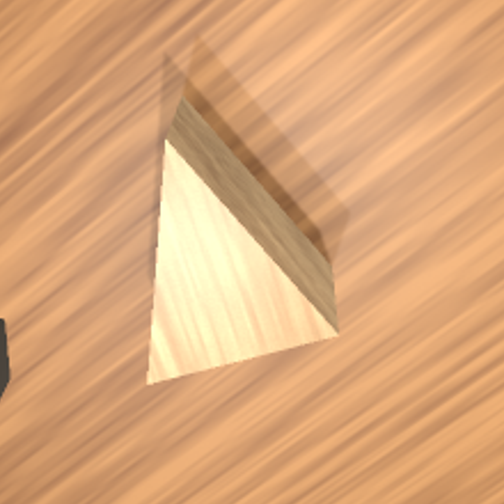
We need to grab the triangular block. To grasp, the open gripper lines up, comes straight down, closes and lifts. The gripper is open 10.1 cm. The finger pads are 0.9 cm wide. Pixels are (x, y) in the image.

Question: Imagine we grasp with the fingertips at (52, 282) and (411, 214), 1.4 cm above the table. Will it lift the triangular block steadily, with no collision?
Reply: Yes
